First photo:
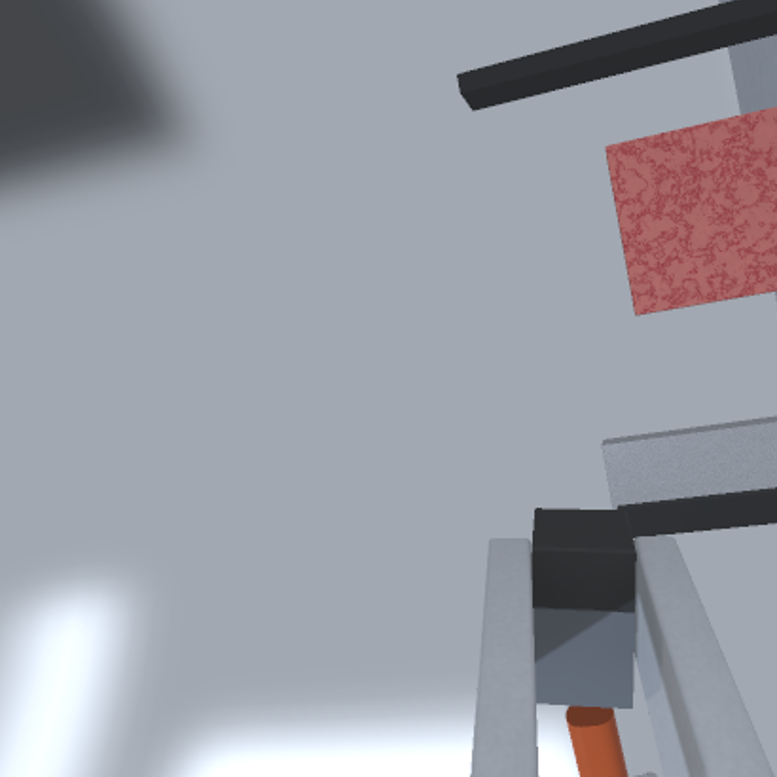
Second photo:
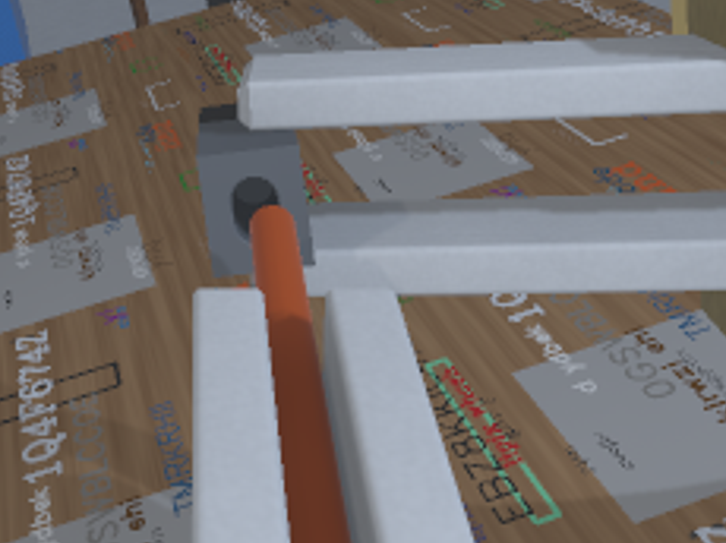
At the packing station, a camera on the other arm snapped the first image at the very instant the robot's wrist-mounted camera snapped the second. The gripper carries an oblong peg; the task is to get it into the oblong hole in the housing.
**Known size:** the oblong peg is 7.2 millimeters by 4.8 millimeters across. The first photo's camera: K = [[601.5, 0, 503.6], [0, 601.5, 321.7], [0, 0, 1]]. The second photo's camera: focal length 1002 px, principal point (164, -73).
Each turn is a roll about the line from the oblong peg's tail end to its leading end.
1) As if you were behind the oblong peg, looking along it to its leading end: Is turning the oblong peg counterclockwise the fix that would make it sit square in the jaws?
No
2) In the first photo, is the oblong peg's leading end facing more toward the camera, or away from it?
Toward
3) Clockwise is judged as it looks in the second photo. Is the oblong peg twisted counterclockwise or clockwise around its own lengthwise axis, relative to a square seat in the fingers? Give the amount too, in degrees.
Counterclockwise, 8 degrees
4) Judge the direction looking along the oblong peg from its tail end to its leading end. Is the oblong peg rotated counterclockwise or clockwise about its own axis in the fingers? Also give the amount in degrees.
Counterclockwise, 8 degrees
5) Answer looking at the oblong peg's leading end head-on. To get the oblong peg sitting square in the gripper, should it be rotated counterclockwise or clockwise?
Counterclockwise
